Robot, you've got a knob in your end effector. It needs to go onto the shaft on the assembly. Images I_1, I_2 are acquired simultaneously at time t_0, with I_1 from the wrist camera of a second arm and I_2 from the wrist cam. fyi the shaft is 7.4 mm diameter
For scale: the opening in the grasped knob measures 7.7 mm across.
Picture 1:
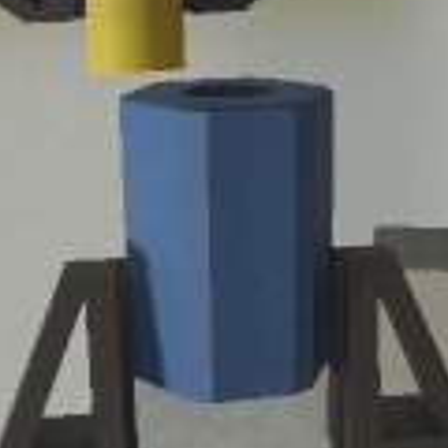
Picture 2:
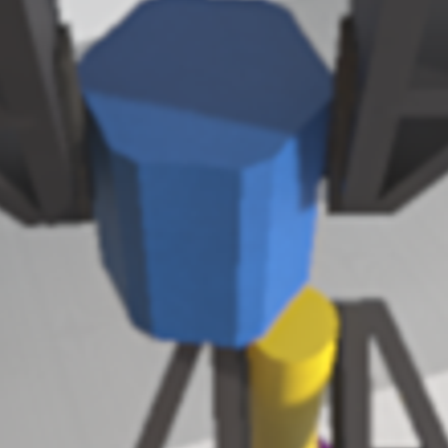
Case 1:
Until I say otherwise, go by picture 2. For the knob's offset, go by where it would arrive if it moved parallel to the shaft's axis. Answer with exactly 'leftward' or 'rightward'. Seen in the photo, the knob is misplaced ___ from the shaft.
leftward
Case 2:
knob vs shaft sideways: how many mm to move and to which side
7.5 mm, right
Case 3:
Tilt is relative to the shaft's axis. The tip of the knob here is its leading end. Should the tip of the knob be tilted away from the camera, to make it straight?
Yes
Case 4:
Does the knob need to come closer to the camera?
Yes.
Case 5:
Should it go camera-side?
Yes.
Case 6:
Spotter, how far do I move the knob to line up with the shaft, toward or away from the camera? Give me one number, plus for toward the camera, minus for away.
+4.5 mm
